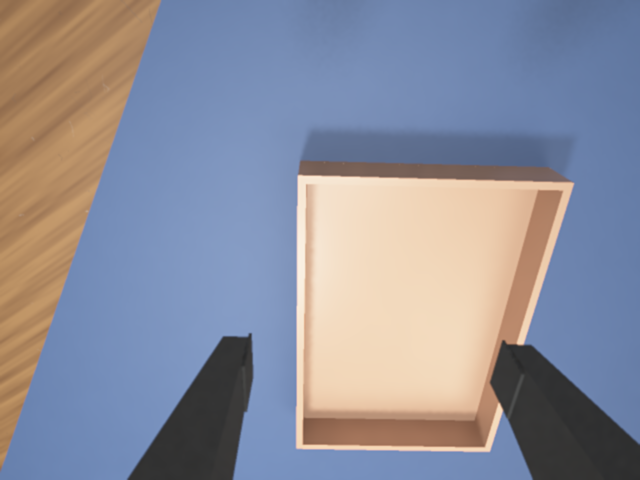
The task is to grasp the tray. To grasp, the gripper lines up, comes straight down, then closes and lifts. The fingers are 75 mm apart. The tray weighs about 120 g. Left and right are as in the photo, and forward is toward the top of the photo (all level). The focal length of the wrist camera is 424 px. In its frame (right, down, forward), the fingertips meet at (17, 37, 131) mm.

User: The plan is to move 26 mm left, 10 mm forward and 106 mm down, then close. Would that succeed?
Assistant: Yes

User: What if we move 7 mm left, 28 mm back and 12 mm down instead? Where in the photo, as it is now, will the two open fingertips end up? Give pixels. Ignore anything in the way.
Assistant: (242, 391) and (449, 396)
